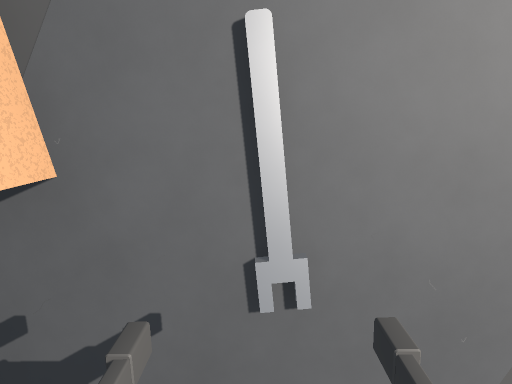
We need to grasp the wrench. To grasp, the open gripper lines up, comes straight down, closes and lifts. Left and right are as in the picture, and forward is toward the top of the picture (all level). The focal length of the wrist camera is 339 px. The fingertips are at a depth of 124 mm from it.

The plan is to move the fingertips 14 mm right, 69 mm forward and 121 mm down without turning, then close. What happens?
It's held firmly, and lifts cleanly.

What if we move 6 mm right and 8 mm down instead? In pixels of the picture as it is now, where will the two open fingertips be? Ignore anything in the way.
(173, 324) and (381, 320)

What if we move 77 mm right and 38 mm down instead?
(338, 289) and (510, 286)
